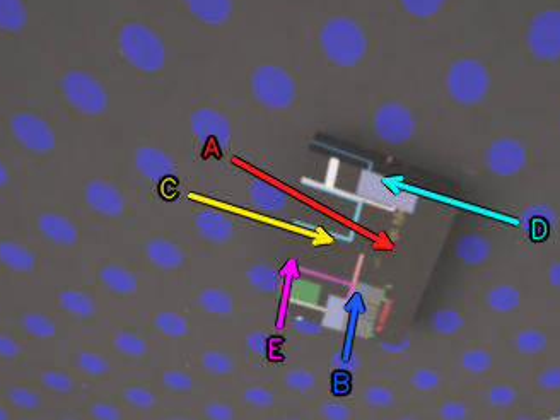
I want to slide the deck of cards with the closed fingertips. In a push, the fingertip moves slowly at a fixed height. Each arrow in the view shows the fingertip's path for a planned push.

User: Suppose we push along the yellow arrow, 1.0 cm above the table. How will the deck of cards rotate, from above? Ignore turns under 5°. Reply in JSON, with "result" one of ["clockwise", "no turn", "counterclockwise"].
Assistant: {"result": "no turn"}
